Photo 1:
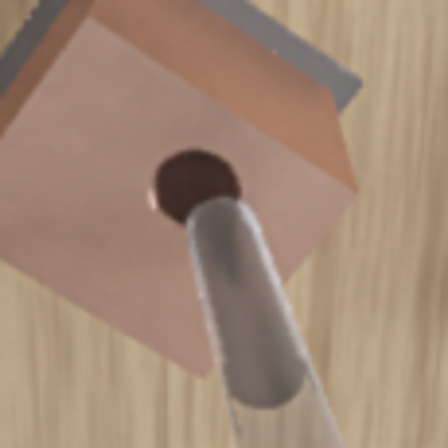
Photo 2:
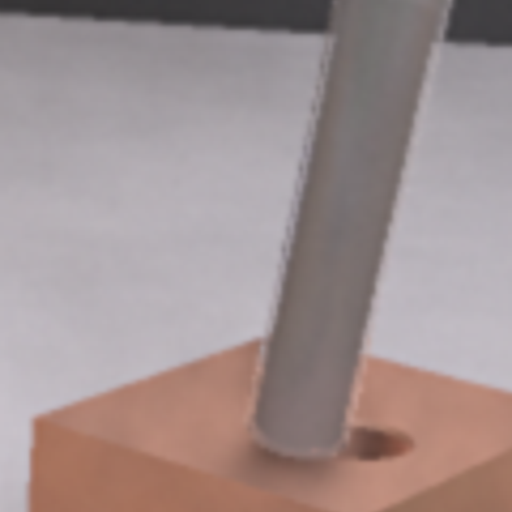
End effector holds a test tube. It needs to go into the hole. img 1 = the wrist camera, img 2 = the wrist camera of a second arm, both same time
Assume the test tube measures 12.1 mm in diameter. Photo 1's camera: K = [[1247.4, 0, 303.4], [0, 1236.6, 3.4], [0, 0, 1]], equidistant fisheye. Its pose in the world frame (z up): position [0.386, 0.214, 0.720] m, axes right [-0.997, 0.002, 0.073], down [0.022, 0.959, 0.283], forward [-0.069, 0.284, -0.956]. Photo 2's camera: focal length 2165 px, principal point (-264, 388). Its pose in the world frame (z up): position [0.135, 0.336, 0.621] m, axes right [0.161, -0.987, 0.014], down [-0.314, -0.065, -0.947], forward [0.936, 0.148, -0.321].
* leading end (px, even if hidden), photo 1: (221, 229)
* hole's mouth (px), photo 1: (194, 191)
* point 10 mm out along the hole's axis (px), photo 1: (194, 217)
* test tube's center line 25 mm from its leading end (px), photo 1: (239, 289)
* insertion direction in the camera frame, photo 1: [-0.07, -0.28, 0.96]
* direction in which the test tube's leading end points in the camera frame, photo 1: [-0.17, -0.19, 0.97]
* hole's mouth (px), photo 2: (349, 437)
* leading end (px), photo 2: (294, 438)
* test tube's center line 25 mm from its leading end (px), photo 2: (337, 244)
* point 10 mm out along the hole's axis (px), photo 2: (357, 359)
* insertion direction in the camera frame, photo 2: [-0.01, 0.95, 0.32]
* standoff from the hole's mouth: 0.9 mm
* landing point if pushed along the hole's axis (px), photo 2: (294, 445)
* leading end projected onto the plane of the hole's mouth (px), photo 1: (221, 226)

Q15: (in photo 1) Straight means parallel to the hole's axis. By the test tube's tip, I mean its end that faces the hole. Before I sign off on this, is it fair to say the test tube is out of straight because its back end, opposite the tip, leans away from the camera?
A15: No

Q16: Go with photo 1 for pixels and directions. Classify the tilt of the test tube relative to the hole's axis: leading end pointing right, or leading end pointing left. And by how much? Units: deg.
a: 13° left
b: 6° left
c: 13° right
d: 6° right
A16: b

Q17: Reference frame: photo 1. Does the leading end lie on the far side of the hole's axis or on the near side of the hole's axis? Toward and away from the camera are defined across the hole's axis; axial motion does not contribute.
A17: far side

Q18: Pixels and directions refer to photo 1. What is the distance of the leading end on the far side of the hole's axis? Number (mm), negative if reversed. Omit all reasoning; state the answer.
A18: 6.7
